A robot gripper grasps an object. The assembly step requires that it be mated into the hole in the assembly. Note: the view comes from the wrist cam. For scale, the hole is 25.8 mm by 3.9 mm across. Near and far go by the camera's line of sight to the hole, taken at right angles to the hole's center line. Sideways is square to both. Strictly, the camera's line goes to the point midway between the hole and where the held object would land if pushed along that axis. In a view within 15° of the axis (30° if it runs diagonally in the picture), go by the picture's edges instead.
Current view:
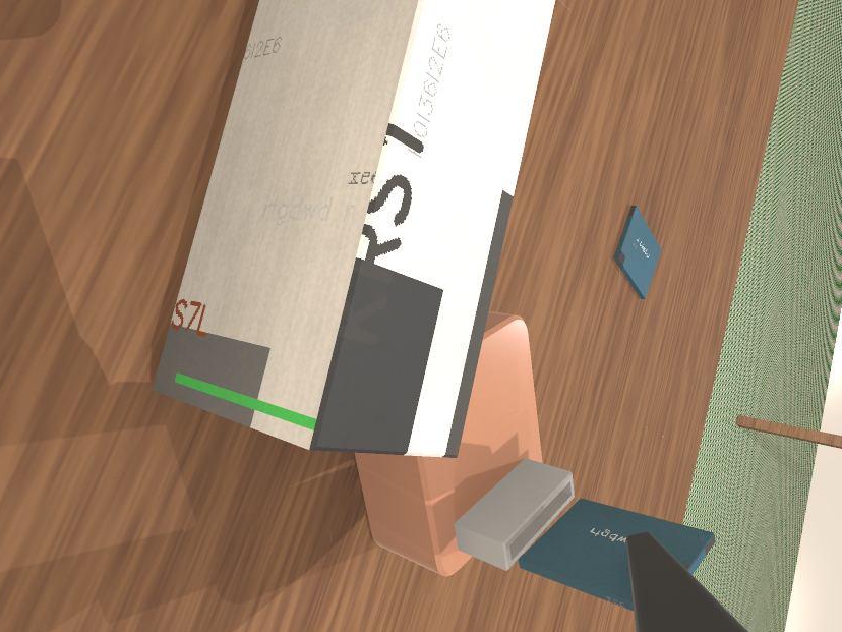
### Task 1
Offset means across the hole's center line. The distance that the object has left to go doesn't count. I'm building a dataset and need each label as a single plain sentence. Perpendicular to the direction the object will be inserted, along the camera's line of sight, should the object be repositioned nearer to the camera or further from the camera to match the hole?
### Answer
It should be repositioned further from the camera.

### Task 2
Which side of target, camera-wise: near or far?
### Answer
Near.

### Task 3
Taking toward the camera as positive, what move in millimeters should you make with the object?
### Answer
-2 mm

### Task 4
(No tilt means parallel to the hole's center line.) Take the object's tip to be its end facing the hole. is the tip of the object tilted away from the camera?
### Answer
yes

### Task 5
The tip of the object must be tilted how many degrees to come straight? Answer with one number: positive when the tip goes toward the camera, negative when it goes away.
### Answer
+7°

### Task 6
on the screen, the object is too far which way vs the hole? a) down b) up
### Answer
a

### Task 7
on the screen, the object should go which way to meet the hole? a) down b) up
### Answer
b

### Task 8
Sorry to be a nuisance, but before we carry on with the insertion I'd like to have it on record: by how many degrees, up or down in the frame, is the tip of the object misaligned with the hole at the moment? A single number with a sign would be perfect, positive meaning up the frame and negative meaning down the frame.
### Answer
-2°
